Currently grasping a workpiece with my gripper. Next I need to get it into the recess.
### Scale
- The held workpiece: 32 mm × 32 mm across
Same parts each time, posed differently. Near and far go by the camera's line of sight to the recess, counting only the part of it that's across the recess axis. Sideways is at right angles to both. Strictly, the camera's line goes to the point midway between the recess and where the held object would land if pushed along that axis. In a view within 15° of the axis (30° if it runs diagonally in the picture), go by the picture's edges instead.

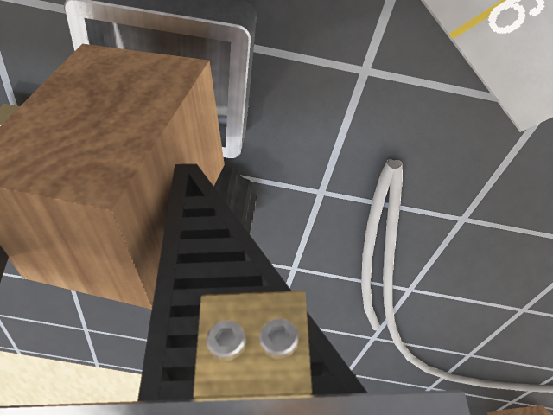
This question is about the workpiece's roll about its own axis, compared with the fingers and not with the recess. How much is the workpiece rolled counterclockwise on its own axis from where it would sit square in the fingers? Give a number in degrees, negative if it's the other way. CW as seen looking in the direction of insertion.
-1

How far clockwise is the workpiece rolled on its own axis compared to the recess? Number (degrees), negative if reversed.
-9

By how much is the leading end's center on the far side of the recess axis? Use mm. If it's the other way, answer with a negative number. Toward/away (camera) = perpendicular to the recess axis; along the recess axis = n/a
+2

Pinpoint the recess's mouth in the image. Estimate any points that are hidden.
(162, 89)

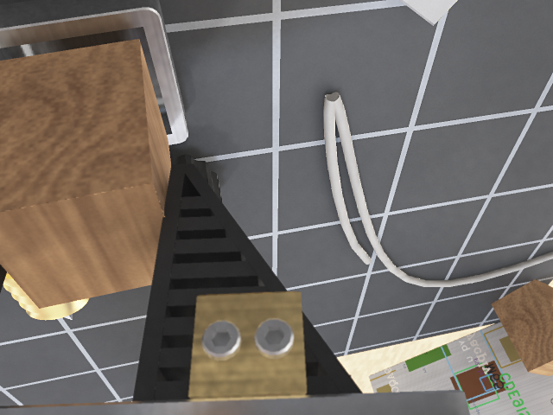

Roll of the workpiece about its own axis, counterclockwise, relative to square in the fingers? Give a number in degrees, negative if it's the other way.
0

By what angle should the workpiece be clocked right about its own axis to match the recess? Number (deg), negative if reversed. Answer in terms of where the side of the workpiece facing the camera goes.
0

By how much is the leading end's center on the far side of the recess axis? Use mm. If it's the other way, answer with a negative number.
0

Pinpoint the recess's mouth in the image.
(92, 96)

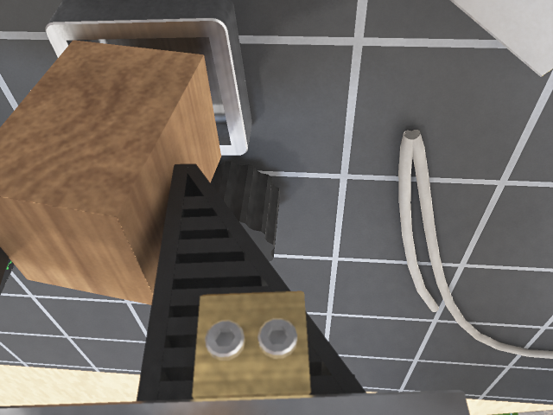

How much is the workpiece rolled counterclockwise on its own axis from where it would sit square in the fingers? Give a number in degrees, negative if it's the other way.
0

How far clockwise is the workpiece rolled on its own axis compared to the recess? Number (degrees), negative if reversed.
+3

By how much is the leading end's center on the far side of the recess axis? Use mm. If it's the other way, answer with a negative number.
0

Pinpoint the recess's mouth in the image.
(156, 97)

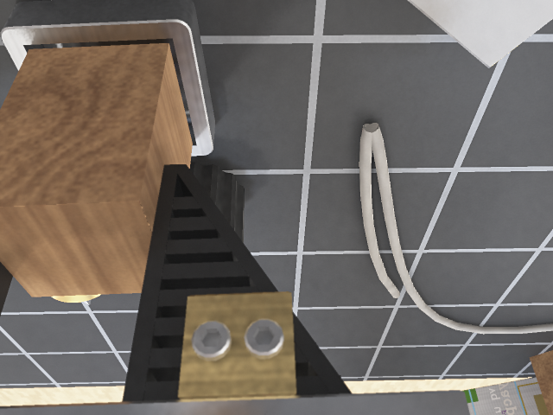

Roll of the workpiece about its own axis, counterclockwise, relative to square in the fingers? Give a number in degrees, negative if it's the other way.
0

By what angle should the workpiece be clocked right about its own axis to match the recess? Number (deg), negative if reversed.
0

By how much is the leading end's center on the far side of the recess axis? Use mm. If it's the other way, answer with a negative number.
0

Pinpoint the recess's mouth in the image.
(118, 100)

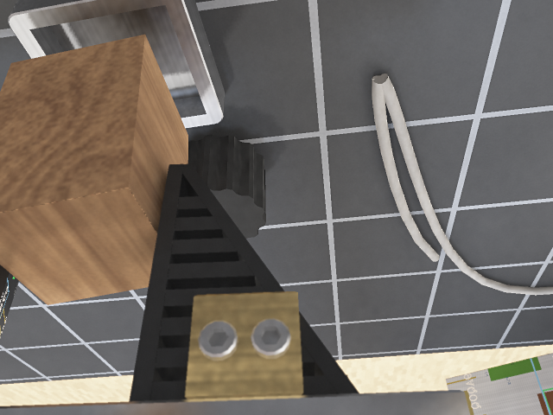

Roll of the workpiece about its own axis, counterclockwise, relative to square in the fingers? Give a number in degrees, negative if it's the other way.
+8

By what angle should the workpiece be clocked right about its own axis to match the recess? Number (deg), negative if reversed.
0

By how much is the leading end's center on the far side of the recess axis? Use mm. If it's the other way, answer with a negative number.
+2

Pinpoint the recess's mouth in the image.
(125, 75)
